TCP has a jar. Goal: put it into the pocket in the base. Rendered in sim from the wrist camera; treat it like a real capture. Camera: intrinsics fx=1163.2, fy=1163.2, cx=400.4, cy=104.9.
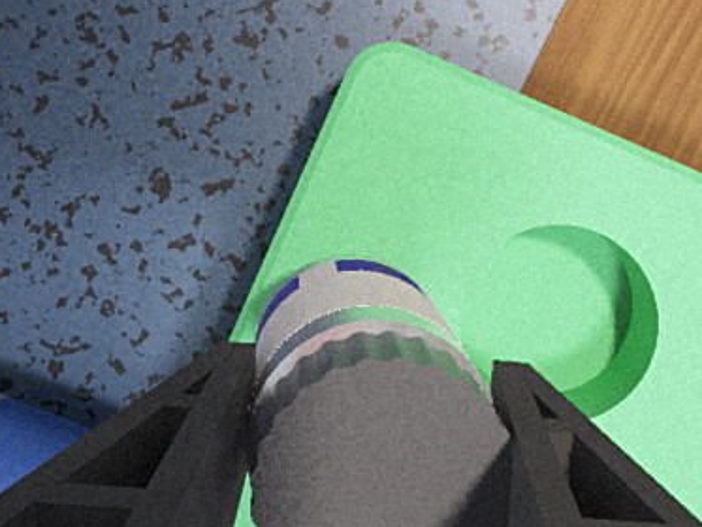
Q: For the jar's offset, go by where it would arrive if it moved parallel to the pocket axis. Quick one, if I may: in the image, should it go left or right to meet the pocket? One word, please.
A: right

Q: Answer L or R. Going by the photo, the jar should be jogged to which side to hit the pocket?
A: R

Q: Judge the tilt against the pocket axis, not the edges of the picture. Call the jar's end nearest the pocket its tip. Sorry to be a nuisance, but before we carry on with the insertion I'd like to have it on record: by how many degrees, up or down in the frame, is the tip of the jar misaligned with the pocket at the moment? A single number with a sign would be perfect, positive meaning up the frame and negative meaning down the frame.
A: +2.4°

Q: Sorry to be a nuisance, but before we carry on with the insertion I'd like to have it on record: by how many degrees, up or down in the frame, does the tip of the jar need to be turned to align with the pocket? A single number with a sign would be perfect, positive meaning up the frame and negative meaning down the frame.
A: -2.4°

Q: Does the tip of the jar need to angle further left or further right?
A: Further right

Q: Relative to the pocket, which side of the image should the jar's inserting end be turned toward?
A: Right

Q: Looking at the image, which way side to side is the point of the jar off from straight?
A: Left
